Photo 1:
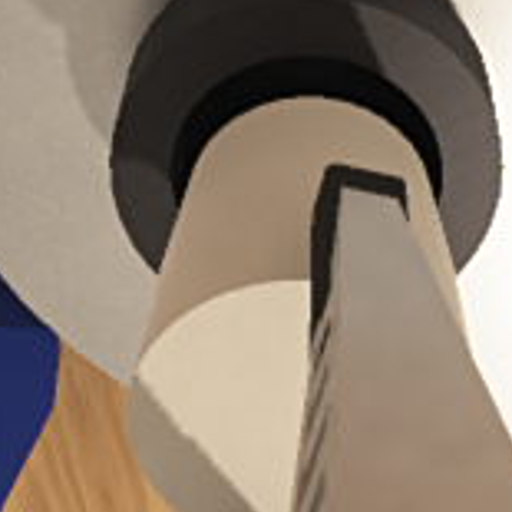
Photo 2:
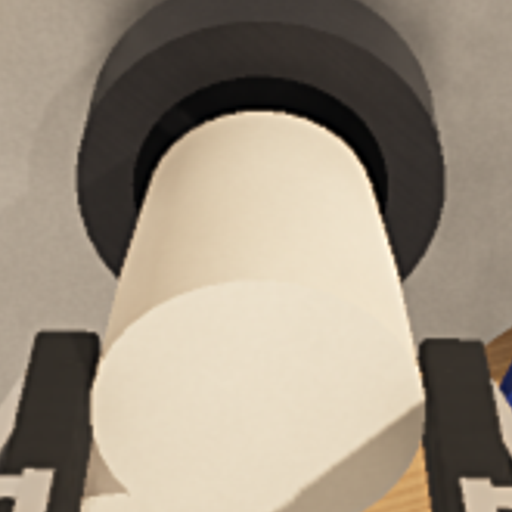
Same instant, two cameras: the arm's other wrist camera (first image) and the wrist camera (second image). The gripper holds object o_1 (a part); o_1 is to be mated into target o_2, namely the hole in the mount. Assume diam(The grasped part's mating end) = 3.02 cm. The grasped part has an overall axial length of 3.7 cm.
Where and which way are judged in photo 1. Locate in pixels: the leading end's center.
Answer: (309, 204)

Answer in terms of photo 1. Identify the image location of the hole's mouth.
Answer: (306, 178)

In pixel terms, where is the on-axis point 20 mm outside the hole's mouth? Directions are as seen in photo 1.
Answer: (304, 278)

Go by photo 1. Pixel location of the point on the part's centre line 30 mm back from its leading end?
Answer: (305, 374)

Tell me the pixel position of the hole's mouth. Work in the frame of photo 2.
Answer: (260, 191)

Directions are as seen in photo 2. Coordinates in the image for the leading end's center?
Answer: (260, 212)

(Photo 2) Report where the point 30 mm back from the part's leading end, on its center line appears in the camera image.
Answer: (258, 370)

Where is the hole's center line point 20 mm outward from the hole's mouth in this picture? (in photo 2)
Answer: (258, 285)

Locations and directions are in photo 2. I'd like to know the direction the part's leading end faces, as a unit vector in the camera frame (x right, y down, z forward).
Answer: [0.01, -0.53, 0.85]

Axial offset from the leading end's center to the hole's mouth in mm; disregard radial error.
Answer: 5 mm

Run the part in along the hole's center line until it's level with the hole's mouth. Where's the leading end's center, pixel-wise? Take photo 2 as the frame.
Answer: (260, 188)

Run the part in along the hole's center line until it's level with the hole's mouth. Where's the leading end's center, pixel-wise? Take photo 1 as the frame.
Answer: (309, 179)

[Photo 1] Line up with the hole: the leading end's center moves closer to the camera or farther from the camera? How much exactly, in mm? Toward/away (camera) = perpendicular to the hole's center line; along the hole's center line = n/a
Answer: 0 mm
